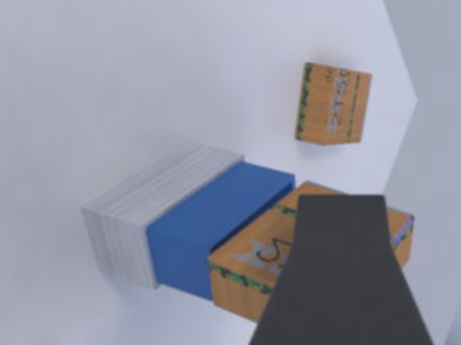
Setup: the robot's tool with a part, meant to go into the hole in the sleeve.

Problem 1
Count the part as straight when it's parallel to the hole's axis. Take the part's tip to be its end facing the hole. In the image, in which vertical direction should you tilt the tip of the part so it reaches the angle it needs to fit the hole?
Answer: Down

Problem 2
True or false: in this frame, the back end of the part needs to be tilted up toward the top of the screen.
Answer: True

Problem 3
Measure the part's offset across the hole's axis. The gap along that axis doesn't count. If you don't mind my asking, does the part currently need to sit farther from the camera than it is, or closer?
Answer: farther

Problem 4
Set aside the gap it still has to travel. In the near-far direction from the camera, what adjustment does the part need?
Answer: Move it farther from the camera.
